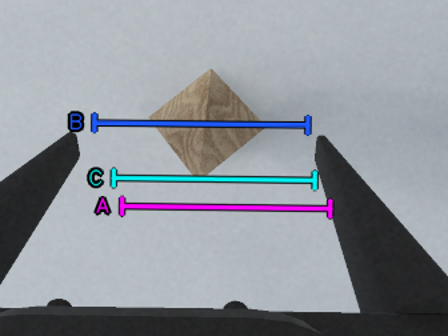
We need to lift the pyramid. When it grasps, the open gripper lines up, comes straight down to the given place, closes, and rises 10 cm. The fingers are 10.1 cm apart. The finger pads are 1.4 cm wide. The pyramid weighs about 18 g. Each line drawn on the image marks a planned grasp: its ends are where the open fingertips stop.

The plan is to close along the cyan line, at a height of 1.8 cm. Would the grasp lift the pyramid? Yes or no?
No
